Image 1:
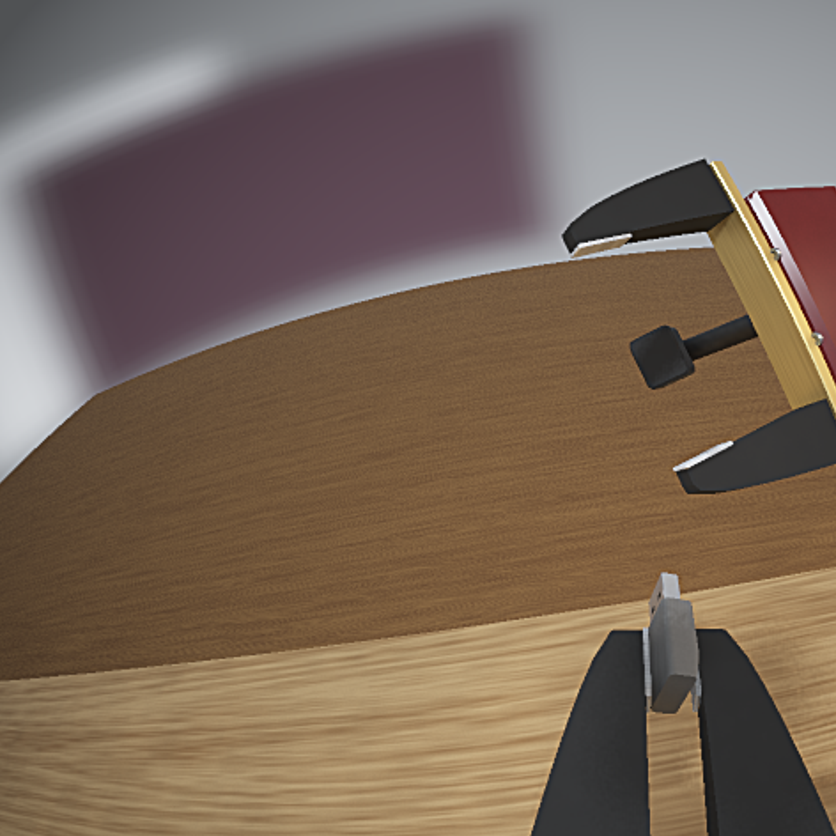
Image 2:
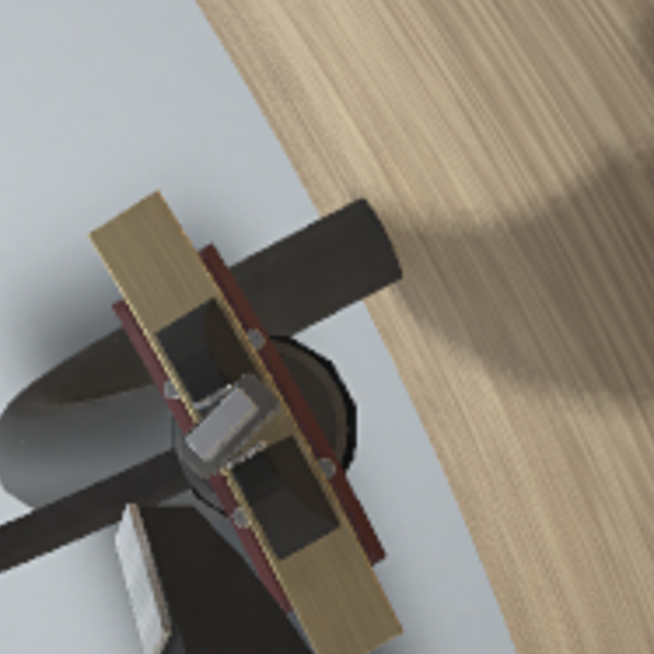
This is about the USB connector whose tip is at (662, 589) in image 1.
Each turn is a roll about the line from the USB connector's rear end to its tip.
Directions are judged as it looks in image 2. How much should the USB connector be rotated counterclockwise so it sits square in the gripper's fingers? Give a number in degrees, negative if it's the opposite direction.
-15
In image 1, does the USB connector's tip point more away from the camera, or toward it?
away
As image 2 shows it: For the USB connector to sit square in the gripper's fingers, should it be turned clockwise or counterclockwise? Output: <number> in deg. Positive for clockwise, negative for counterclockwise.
15
